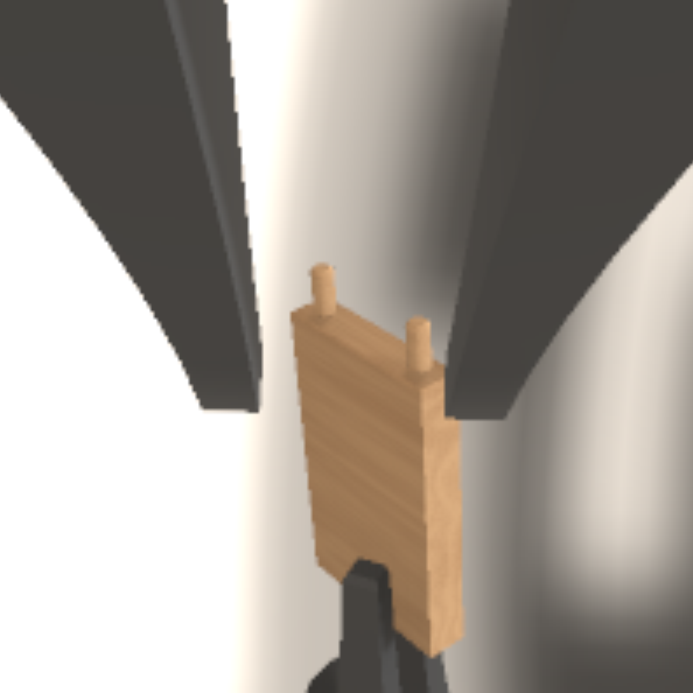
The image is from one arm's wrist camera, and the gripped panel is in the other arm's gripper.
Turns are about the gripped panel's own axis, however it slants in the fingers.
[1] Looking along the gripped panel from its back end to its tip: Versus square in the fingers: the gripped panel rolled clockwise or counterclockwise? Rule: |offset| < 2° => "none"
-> counterclockwise
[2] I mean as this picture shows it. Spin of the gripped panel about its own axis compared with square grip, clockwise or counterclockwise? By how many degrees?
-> 26° clockwise
